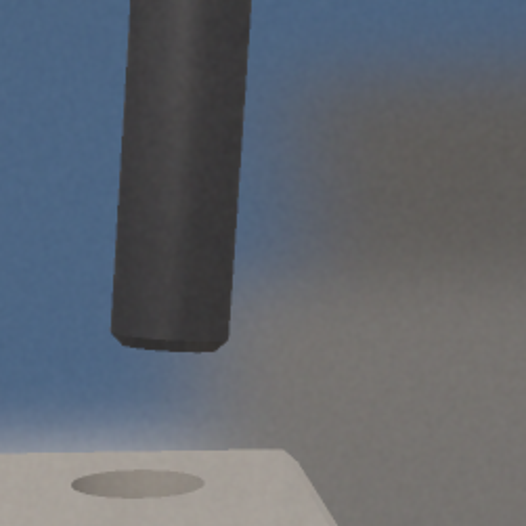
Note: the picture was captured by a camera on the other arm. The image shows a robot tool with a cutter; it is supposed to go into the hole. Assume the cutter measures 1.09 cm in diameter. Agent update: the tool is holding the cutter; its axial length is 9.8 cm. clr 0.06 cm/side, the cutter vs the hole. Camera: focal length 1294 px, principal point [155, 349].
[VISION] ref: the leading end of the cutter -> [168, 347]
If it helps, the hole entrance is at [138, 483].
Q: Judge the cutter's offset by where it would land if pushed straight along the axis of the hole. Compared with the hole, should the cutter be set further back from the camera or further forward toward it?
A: Further forward
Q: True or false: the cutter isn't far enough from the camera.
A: False
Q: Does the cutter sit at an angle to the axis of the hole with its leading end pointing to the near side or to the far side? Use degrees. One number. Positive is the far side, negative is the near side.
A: -1.5
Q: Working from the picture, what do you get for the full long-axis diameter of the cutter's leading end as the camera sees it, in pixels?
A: 94 px
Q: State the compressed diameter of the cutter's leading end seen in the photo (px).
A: 8 px
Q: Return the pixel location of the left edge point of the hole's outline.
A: [71, 484]
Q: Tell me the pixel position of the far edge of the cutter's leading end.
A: [168, 343]
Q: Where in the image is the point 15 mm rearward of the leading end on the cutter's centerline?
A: [179, 182]
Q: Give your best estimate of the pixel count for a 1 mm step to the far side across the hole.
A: 2.4
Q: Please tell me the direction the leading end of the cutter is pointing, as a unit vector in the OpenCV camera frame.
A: [-0.06, 0.99, 0.08]
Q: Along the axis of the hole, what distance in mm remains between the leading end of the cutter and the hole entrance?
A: 11.9 mm
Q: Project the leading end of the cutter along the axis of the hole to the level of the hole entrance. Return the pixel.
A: [170, 474]
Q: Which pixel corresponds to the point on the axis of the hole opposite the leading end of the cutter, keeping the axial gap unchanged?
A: [136, 352]
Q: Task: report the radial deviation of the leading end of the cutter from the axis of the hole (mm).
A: 4.6 mm
